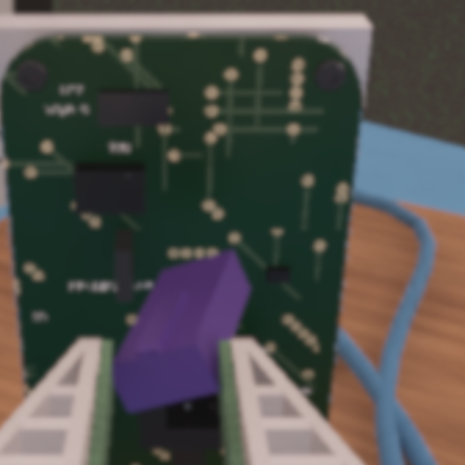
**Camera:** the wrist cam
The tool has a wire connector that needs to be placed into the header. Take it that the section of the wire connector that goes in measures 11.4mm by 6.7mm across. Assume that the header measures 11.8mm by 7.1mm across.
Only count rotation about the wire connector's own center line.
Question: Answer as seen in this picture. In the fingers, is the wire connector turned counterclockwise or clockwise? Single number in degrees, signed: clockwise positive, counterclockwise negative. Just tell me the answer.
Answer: -25
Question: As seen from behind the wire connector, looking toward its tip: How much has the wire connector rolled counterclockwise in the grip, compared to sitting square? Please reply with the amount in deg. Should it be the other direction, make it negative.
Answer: +25
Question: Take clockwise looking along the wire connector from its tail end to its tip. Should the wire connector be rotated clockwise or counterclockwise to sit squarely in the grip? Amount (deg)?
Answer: Clockwise, 25 degrees
